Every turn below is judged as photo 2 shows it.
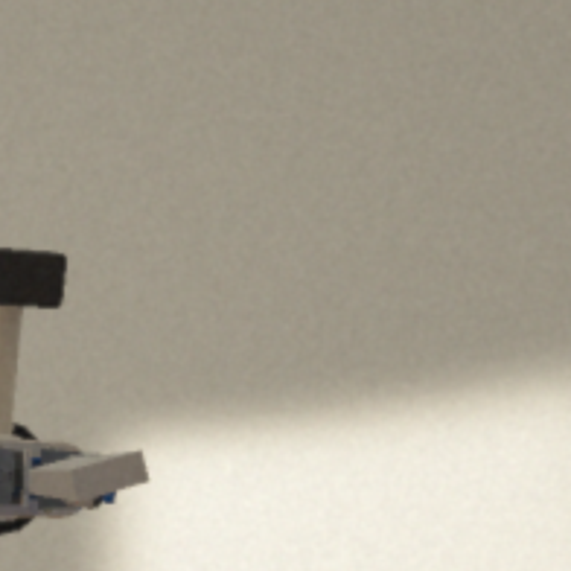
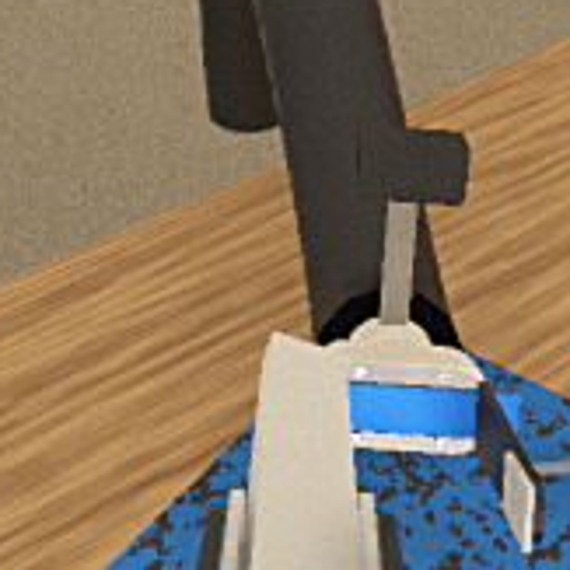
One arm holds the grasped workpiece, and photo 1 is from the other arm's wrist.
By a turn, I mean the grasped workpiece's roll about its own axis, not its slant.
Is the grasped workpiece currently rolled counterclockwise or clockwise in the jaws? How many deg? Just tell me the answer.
Clockwise, 18°
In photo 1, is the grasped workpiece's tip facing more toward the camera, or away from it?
Toward
